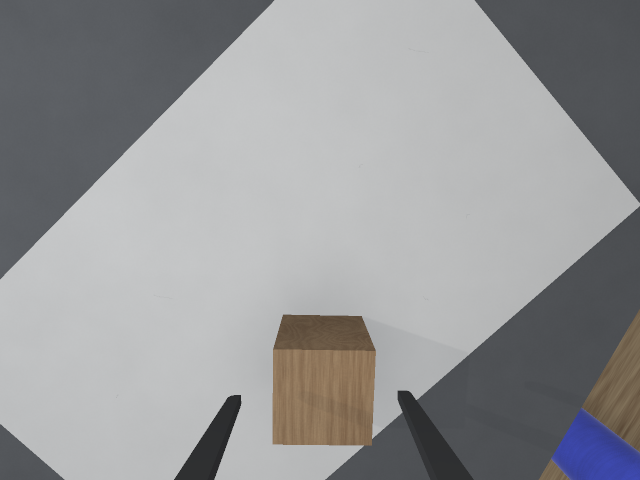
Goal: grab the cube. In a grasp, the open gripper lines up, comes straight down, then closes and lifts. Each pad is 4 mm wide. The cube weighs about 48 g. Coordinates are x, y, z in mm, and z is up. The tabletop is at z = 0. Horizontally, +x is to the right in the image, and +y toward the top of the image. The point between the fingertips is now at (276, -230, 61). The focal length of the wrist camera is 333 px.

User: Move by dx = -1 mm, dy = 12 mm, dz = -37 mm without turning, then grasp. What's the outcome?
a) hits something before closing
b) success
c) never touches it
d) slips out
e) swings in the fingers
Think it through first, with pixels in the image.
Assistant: Open fingertips: (256, 329) and (378, 326)
Their height above the table: 24 mm
Way in: clear.
The fingers overlap it by 19 mm from their tips.
They meet a corner or a slope.
That's too steep for friction to hold.
Answer: d

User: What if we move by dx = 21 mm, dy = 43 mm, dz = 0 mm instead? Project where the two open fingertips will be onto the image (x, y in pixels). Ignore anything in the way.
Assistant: (297, 284) and (459, 280)

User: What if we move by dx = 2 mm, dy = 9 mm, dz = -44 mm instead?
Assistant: (263, 330) and (379, 327)

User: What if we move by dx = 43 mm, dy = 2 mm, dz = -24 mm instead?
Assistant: (349, 361) and (480, 358)
